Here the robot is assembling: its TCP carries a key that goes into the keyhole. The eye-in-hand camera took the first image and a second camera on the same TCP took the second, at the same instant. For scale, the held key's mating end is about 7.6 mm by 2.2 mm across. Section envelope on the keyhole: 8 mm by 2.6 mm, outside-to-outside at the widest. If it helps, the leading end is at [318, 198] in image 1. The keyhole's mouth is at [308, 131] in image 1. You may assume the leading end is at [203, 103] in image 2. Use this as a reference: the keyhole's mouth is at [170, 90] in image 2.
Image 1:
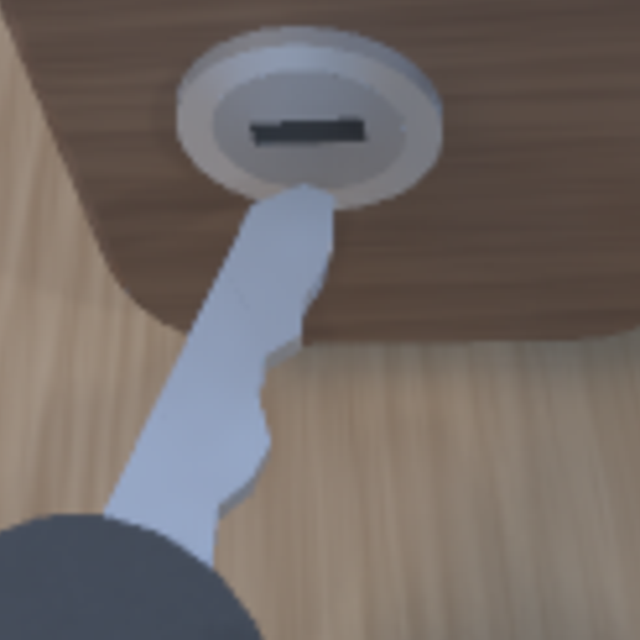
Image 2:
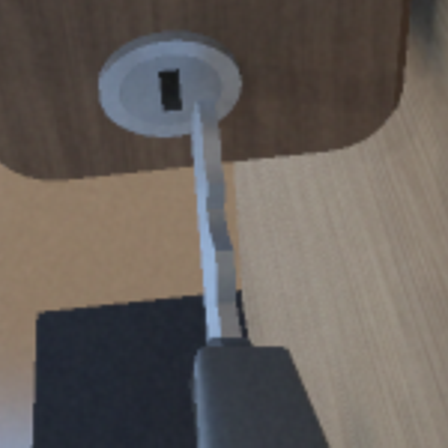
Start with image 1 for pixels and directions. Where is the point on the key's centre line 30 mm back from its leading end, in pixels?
[127, 624]
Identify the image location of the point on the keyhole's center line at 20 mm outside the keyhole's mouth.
[293, 412]
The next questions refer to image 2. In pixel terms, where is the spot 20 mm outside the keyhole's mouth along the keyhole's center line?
[188, 239]
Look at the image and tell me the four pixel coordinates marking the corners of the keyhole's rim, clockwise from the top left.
[158, 71], [178, 68], [182, 109], [162, 111]
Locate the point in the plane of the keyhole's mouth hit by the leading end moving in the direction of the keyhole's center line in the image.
[201, 86]
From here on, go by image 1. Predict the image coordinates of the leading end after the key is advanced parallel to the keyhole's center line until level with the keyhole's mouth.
[320, 166]
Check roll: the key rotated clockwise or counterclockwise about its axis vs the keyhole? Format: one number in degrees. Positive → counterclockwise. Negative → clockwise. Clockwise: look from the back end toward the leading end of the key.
-12
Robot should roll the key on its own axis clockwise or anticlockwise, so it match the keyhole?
anticlockwise
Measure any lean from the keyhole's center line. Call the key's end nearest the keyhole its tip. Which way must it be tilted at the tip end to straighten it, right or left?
left
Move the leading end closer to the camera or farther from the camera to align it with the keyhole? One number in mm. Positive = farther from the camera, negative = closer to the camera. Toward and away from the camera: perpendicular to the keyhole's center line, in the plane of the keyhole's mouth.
-3.9
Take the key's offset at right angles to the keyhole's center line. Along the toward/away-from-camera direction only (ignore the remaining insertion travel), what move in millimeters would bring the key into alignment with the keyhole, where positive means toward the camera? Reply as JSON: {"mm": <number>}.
{"mm": 3.9}
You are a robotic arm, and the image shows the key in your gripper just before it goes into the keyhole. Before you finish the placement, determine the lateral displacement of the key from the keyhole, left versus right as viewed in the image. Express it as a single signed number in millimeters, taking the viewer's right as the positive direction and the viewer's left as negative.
+1.0 mm
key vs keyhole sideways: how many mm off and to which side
1.0 mm, right
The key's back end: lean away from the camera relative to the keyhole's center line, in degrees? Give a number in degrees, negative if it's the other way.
1
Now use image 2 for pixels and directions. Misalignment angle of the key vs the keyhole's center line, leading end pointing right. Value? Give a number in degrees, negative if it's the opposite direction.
3
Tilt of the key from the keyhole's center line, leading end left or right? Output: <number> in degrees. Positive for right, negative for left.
3
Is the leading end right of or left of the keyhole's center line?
Right
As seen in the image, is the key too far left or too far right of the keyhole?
Too far right
